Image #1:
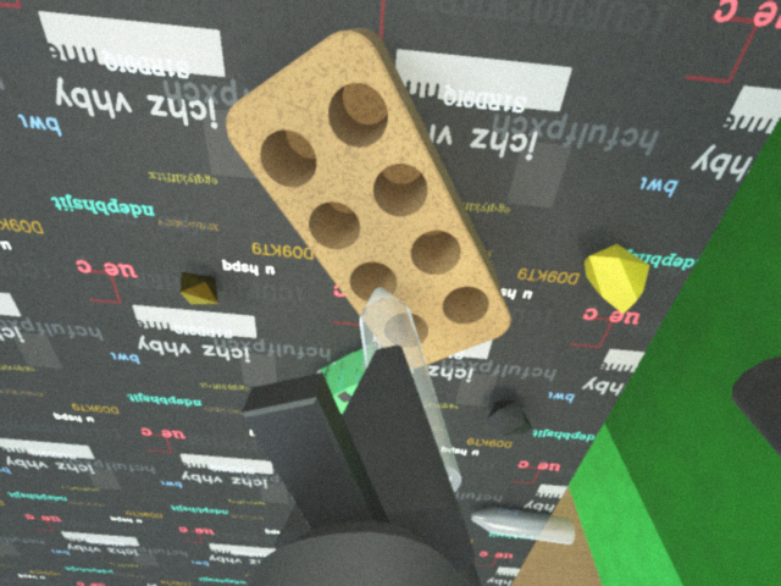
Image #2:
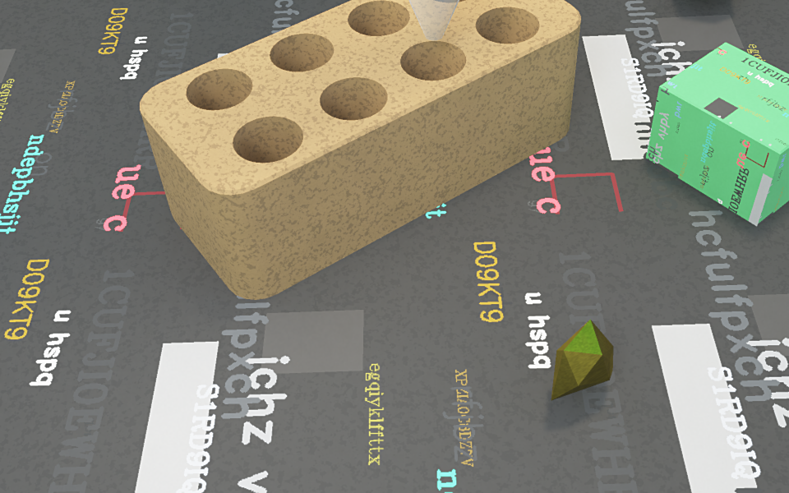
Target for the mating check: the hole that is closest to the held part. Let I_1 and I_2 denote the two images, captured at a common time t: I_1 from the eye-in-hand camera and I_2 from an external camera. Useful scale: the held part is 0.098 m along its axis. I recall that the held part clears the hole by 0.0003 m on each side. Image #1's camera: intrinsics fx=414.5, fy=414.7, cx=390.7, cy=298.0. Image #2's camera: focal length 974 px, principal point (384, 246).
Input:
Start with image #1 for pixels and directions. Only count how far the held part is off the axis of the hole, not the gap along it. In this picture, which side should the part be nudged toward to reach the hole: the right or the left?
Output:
It should be nudged toward the left.

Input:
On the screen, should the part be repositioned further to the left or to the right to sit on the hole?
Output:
It should be repositioned further to the left.

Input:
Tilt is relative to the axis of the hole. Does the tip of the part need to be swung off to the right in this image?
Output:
Yes.

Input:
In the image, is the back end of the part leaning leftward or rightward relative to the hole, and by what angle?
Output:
Rightward, 11°

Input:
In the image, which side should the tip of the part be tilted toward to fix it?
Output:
Right
